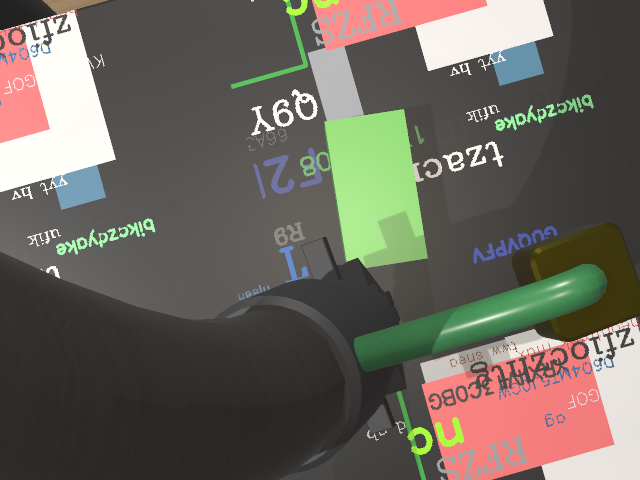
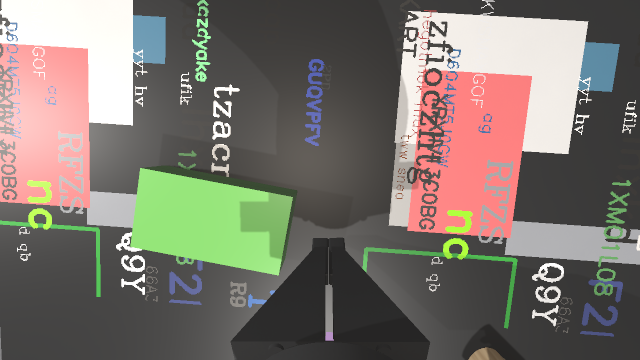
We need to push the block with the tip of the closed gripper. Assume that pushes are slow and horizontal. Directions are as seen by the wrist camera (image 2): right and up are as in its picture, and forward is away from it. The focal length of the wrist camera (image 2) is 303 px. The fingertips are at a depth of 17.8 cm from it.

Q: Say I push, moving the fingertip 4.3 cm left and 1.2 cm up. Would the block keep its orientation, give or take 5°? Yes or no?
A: Yes

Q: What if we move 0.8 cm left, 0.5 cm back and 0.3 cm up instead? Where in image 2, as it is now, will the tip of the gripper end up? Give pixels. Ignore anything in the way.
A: [314, 238]

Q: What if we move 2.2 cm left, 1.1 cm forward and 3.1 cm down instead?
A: [291, 288]

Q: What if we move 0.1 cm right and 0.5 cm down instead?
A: [330, 250]
